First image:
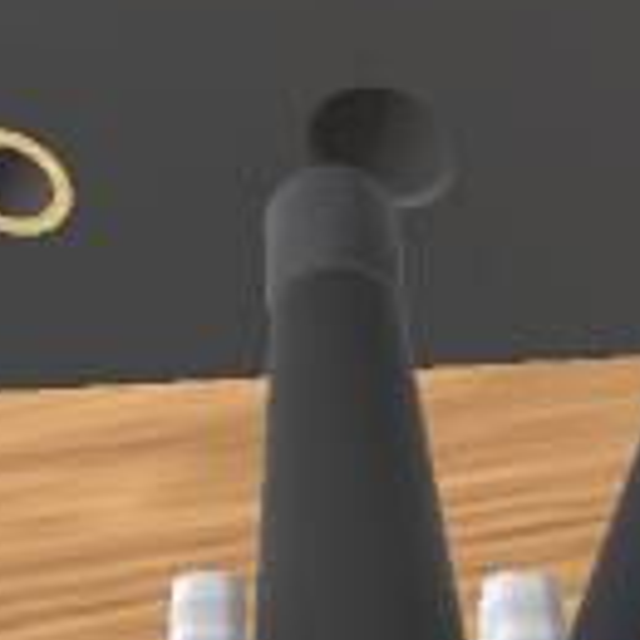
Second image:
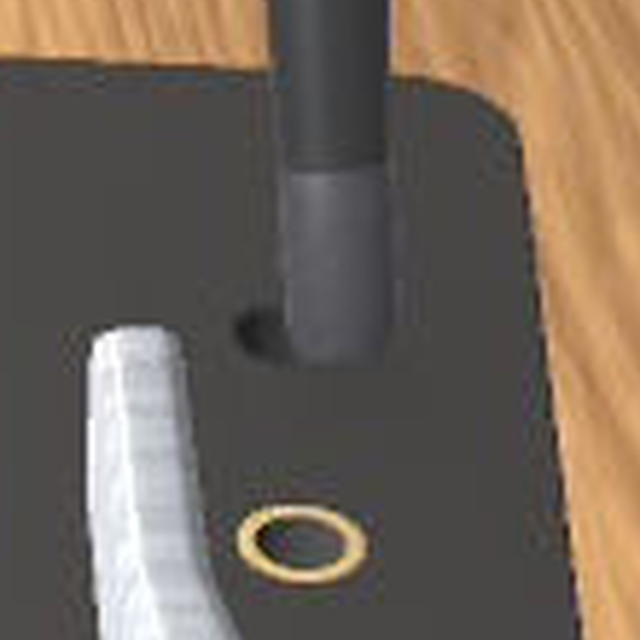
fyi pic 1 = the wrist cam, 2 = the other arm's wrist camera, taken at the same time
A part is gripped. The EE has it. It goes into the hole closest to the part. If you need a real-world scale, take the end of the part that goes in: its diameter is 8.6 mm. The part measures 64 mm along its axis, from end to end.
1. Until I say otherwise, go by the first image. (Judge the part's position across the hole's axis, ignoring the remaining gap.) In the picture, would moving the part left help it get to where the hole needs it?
No
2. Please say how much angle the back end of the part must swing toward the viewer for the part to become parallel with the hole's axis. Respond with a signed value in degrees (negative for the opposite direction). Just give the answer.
-17
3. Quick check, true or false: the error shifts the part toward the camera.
False
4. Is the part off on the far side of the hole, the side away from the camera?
Yes
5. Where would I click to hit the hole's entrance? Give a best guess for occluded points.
(382, 148)
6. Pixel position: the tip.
(330, 210)
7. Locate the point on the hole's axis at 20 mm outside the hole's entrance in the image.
(297, 360)
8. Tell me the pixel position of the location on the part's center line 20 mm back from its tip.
(341, 372)
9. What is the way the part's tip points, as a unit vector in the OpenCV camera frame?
[0.00, -0.59, 0.81]
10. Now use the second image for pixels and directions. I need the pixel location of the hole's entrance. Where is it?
(296, 332)
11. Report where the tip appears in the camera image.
(345, 351)
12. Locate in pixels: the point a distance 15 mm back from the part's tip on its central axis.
(335, 155)
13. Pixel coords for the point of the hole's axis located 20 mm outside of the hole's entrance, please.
(316, 105)
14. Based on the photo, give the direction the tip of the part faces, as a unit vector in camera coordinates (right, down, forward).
[0.09, 0.97, 0.24]
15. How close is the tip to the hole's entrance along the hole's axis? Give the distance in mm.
1.4 mm
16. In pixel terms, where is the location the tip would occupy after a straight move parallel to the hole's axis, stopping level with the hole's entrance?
(344, 366)
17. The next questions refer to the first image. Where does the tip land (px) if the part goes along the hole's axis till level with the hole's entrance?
(336, 197)
